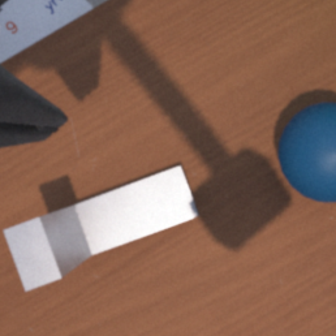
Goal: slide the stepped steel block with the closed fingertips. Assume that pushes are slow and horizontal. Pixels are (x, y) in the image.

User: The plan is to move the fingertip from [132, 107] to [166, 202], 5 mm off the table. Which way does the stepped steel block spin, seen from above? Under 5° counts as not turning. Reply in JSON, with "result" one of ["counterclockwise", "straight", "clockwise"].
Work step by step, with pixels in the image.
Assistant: In the image, it goes mostly down.
The center of mass is at [85, 230]. Projected to the push's height, it's at [94, 225].
The push's line passes right of the center of mass.
Pushing down, right of the center of mass, turns it clockwise.
Answer: {"result": "clockwise"}
